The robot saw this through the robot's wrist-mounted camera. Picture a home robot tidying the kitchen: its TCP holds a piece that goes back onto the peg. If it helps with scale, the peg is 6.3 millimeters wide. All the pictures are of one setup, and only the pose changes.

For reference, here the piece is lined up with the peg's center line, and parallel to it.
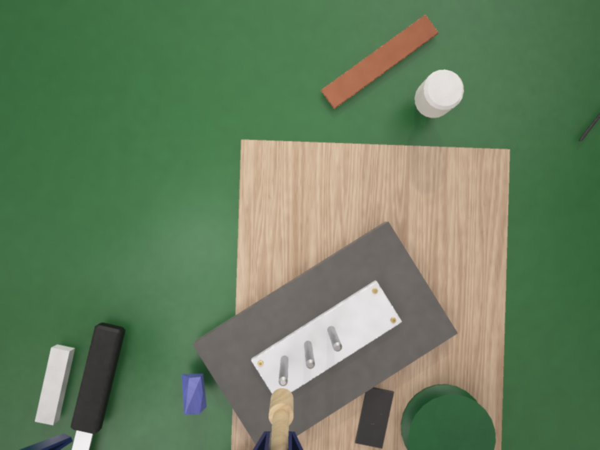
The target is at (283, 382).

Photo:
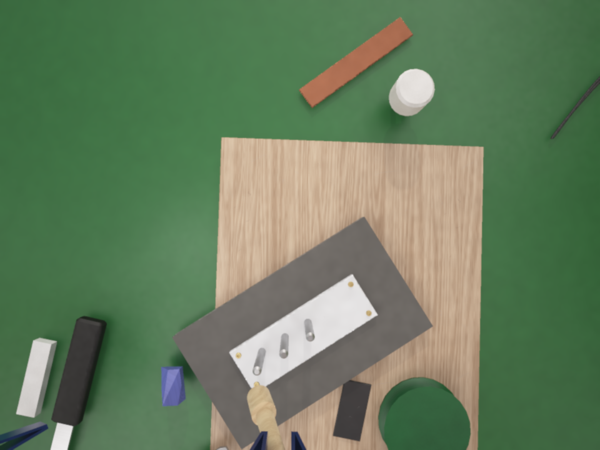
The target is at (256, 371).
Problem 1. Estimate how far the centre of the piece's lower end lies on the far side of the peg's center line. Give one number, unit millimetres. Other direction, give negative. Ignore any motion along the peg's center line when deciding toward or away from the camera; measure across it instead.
1.8

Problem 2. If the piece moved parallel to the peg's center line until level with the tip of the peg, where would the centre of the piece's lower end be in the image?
(262, 375)

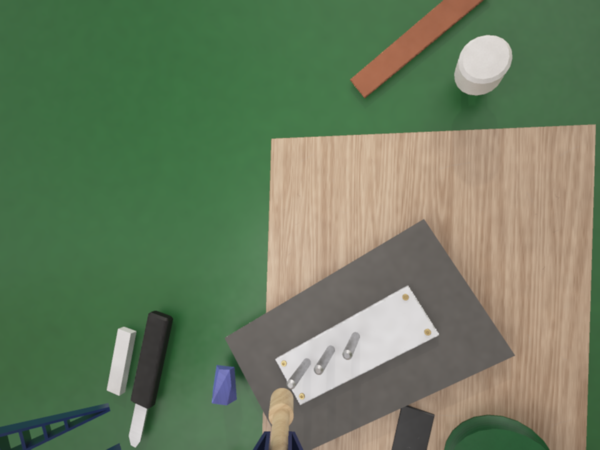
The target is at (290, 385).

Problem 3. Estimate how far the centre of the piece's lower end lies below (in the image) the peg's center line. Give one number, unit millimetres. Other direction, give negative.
1.8

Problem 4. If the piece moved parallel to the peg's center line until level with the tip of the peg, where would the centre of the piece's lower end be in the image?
(290, 388)

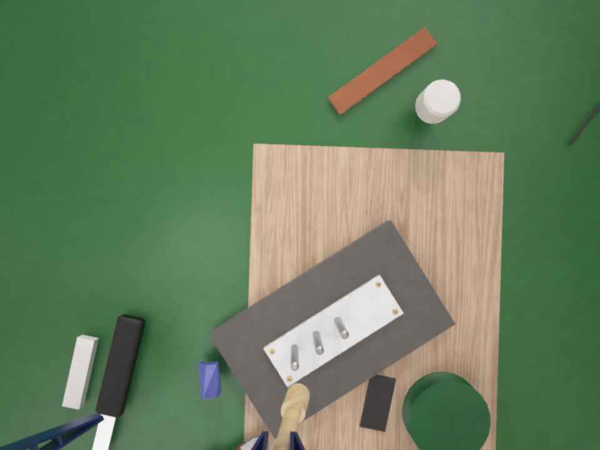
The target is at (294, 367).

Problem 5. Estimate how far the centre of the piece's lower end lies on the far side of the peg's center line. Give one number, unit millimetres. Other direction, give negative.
-1.8

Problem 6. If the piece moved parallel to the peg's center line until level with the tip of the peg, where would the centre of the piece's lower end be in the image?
(297, 364)

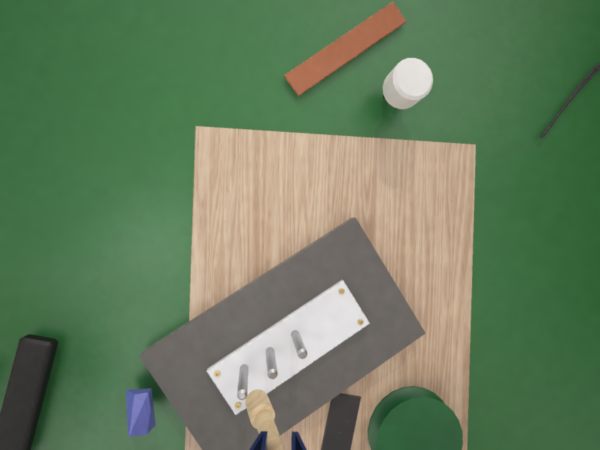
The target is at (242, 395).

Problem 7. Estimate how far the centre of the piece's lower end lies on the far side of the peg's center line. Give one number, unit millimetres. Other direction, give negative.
2.4

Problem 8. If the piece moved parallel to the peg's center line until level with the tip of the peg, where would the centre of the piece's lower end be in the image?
(256, 399)

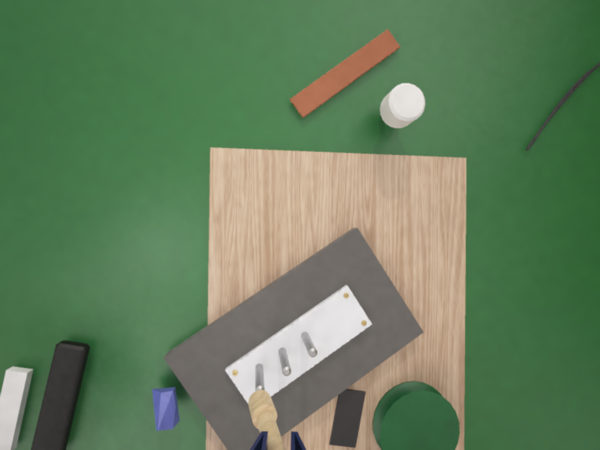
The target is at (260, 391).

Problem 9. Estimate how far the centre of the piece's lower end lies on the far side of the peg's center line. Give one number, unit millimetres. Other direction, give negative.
-5.9

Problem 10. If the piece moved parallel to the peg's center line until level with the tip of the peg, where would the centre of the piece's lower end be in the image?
(259, 382)

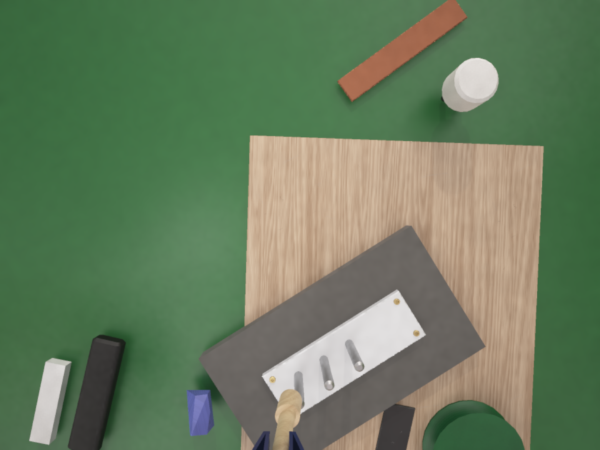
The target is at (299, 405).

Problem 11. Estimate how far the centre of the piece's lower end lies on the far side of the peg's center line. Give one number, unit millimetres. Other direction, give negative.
-4.0

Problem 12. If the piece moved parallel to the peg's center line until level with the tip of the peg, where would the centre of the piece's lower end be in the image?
(290, 399)

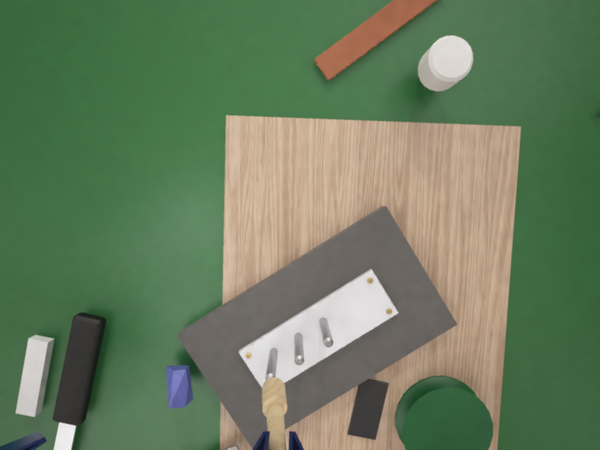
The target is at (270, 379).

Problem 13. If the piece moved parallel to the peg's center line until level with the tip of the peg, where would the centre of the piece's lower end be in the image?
(274, 379)
